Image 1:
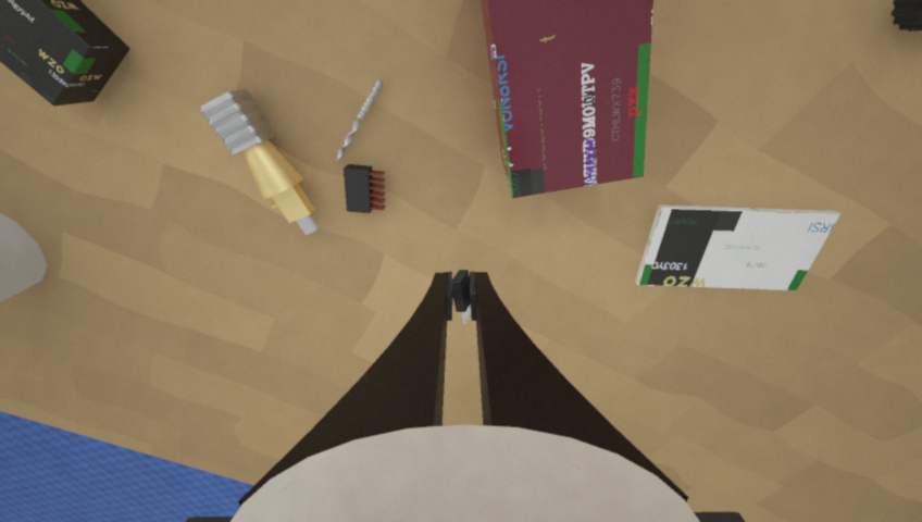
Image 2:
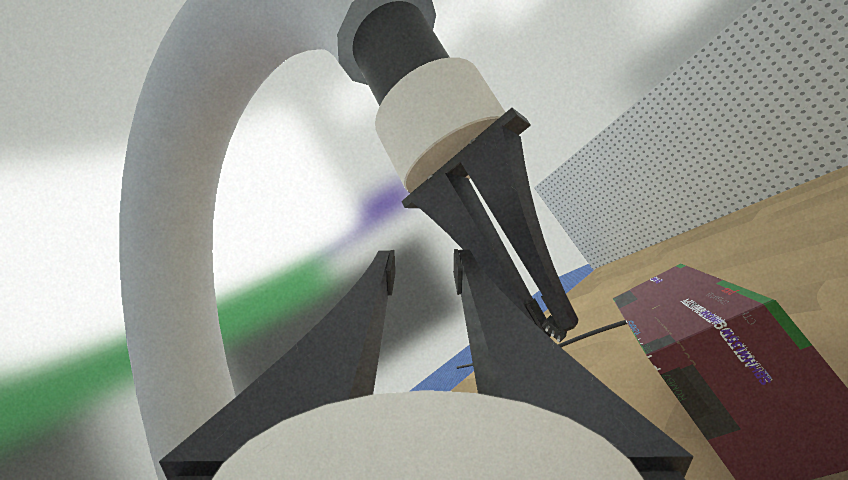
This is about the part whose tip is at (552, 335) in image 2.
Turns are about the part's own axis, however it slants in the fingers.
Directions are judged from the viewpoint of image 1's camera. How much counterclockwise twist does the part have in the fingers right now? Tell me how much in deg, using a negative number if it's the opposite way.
-20

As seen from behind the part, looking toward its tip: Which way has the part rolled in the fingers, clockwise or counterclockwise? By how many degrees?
clockwise, 20°

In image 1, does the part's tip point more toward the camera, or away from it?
away

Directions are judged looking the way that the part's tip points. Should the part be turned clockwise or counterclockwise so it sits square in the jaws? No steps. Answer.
counterclockwise
